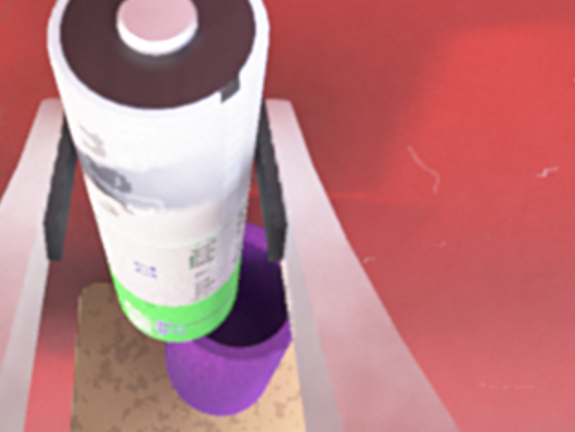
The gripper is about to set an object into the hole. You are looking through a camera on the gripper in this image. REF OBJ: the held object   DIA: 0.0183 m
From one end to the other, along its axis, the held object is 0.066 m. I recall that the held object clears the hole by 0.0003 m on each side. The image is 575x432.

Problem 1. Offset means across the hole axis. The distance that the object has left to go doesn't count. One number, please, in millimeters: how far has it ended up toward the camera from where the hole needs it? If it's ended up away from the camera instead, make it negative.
+3.2 mm
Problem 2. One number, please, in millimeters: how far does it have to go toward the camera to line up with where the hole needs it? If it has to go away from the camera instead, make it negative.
-3.2 mm
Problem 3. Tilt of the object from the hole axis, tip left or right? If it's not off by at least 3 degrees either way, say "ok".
ok
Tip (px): (176, 280)
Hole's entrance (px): (236, 287)
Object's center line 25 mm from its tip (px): (172, 215)
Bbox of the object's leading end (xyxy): [117, 223, 236, 341]
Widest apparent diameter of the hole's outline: 118 px
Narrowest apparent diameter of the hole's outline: 112 px
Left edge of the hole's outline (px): (180, 277)
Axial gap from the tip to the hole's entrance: 8.3 mm
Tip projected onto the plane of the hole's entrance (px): (176, 296)
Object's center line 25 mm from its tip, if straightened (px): (179, 216)
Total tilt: 2 degrees
